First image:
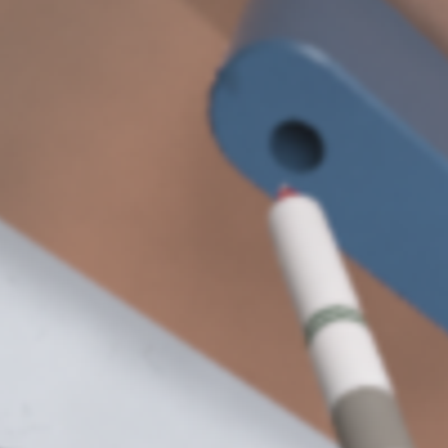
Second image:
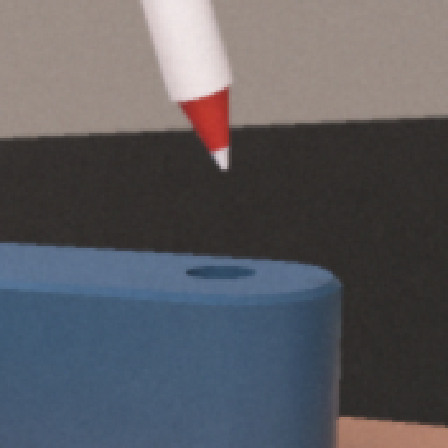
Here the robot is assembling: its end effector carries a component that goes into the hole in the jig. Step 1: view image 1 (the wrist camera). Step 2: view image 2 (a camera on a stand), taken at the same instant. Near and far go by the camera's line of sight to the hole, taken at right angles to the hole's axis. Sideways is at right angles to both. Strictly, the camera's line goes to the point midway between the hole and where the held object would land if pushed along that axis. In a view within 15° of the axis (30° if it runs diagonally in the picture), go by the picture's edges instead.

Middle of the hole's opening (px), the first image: (296, 146)
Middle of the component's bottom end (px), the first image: (283, 188)
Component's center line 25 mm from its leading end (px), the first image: (317, 281)
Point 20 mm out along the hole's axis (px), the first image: (277, 216)
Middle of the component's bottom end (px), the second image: (224, 167)
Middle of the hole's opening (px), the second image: (220, 272)
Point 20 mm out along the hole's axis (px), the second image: (223, 103)
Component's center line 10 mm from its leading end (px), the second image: (201, 87)
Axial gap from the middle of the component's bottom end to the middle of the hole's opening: 12.4 mm
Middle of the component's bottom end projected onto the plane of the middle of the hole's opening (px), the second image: (222, 272)
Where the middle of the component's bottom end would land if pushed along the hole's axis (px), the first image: (295, 146)
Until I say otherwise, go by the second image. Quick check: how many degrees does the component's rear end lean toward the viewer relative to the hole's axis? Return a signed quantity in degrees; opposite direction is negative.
6.8
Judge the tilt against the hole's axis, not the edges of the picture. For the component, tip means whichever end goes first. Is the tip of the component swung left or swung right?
It's swung right.
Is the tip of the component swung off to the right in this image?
Yes.
